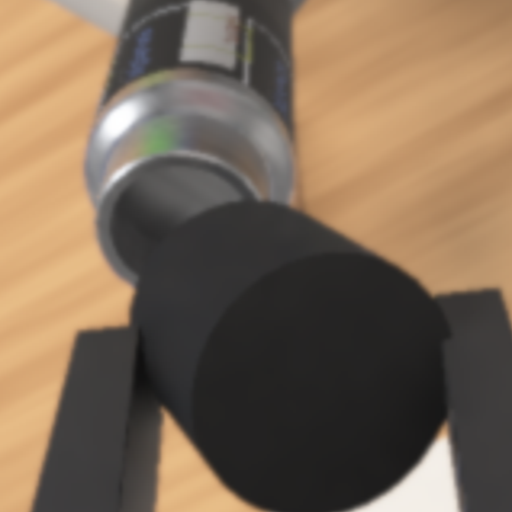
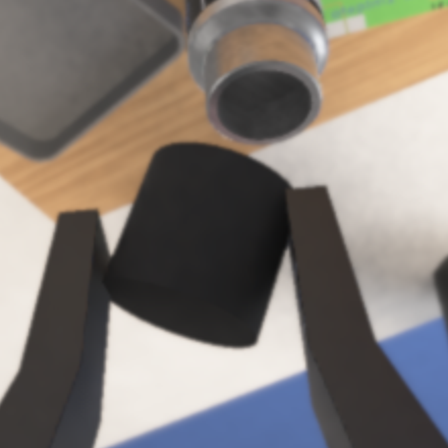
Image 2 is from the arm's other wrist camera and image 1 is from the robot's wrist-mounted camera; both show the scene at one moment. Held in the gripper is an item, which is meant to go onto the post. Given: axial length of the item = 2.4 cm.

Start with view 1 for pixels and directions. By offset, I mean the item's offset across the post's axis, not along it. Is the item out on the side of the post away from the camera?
No

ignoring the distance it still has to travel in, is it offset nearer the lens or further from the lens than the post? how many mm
nearer the lens, 0.8 mm

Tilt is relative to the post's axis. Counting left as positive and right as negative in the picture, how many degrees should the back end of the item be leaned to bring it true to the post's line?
18°

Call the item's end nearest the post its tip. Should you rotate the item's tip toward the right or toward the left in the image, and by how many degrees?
Toward the right, 18°

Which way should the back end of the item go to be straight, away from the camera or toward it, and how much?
Away from the camera, 19 degrees.

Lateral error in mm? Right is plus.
8.0 mm

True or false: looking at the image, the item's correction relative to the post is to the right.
False
